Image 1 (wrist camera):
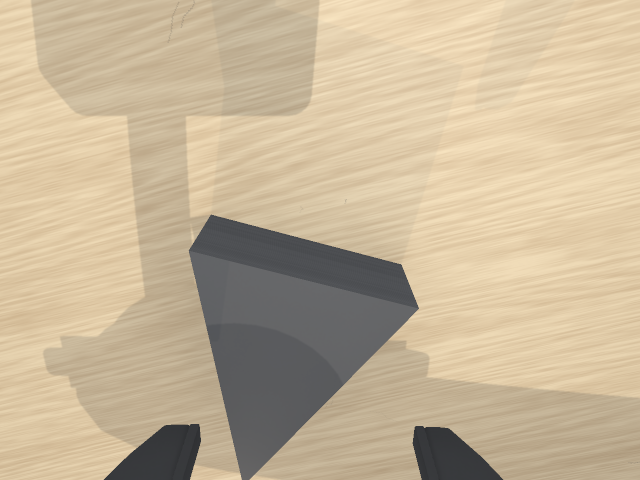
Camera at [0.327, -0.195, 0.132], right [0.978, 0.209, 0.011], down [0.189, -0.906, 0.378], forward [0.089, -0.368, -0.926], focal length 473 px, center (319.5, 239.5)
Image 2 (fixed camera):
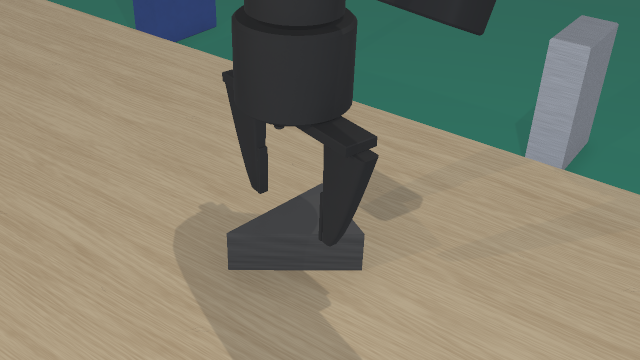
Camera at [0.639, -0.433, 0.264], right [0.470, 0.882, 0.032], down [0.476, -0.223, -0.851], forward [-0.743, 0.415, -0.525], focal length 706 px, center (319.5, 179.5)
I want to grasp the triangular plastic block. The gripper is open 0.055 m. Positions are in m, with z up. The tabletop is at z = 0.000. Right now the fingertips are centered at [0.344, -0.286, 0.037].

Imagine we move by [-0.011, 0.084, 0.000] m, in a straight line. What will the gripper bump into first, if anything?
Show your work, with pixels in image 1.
Path of the gripper's tip: [307, 432] to [336, 93]
Height above the table: 0.037 m to 0.037 m
Nothing is in the way.
Answer: Nothing

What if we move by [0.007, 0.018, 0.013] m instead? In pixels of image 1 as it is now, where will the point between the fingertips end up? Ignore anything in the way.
[353, 420]

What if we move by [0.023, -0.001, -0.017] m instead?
[383, 405]
